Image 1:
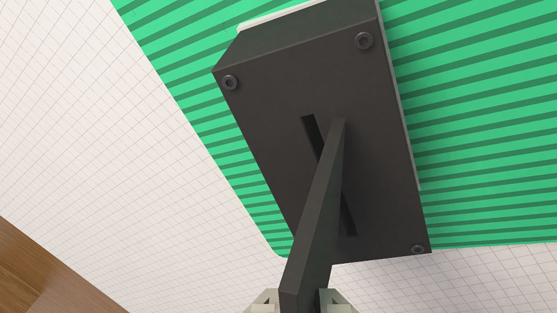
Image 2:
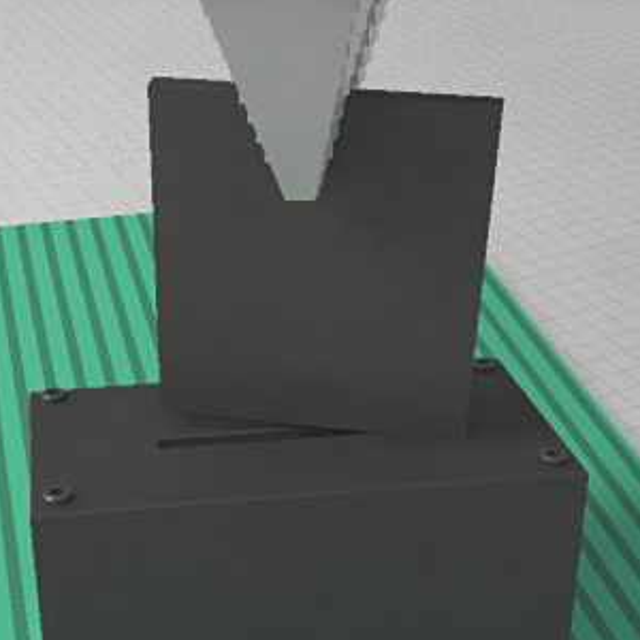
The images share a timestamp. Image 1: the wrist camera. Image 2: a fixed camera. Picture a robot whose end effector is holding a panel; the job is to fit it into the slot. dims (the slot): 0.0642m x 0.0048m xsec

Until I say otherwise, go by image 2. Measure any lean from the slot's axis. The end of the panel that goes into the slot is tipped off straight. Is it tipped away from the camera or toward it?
away
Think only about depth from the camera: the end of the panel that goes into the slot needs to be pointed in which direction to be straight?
Toward the camera
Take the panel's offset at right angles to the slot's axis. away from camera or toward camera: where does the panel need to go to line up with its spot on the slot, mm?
toward camera, 2 mm
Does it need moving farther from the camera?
No.
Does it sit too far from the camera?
Yes.
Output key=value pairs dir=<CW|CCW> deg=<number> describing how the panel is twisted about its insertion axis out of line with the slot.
dir=CW deg=19
